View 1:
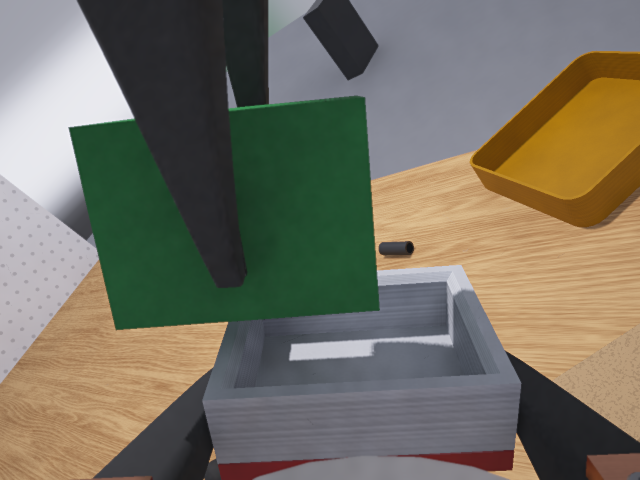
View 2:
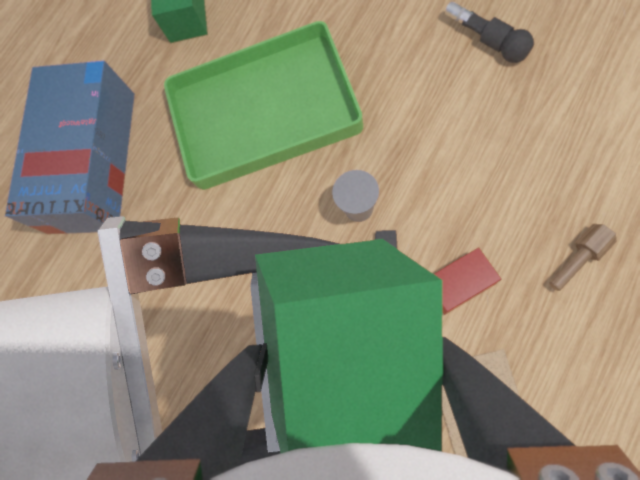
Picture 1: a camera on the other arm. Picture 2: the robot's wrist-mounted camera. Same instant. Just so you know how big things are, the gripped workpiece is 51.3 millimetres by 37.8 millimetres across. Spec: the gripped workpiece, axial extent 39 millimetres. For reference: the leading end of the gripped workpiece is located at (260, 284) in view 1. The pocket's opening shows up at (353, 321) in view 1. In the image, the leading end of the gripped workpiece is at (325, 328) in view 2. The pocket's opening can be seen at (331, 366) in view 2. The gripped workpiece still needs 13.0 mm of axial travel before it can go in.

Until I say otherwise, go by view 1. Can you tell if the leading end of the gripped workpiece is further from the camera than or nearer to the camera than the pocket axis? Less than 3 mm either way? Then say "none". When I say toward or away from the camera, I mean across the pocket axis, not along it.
none
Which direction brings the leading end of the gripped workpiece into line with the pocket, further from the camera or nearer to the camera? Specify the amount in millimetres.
0.0 mm
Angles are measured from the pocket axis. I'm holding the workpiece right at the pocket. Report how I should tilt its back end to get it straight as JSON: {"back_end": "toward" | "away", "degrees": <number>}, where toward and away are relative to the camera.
{"back_end": "toward", "degrees": 8}
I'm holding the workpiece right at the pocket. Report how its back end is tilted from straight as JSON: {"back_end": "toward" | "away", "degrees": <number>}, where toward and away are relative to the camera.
{"back_end": "away", "degrees": 8}
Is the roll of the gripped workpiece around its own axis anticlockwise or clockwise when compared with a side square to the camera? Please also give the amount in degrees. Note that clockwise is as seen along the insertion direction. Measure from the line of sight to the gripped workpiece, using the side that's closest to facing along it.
11° clockwise
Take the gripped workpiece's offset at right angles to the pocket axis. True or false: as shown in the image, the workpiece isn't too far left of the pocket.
False
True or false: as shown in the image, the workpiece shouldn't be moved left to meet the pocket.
True
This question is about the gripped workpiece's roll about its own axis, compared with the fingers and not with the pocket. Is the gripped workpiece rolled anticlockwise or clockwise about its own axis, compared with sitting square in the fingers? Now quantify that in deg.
0°
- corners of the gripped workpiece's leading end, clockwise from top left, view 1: (176, 265), (368, 249), (379, 310), (115, 330)
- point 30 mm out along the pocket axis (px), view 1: (345, 204)
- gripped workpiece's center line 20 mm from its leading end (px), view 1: (248, 198)
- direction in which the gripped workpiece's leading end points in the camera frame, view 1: [0.10, 0.95, 0.28]
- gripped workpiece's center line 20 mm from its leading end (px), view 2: (343, 358)
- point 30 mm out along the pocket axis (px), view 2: (343, 420)
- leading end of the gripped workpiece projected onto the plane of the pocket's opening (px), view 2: (321, 310)
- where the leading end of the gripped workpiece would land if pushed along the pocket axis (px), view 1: (267, 331)
